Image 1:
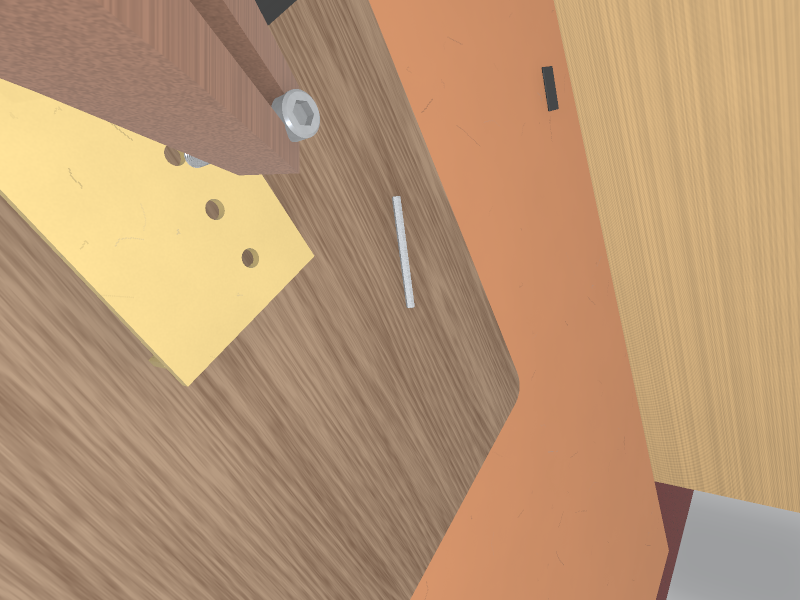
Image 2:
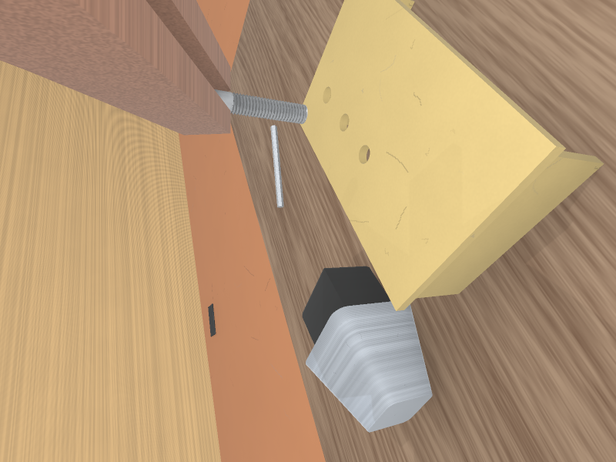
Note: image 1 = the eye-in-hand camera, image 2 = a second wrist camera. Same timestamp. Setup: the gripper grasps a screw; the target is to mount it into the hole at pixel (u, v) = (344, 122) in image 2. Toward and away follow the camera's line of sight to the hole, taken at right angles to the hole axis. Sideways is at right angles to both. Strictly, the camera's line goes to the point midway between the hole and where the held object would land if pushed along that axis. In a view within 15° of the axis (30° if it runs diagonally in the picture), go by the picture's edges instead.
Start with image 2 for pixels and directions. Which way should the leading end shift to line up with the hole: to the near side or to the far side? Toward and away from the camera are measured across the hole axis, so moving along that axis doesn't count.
Far side
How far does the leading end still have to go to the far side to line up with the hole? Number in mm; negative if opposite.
23
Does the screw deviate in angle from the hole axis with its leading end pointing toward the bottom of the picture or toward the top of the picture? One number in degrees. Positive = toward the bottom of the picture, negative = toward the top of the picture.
0
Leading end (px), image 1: (194, 156)
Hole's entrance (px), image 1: (215, 209)
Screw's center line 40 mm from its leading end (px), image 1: (290, 118)
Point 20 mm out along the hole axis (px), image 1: (249, 201)
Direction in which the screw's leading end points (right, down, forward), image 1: [-0.74, 0.00, 0.67]
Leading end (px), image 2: (303, 114)
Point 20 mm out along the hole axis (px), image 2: (299, 115)
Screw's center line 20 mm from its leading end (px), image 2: (242, 104)
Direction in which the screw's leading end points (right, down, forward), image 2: [0.89, 0.00, 0.46]
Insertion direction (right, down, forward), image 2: [0.89, 0.00, 0.46]
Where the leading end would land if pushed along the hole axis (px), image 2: (379, 126)
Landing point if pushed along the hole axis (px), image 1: (145, 176)
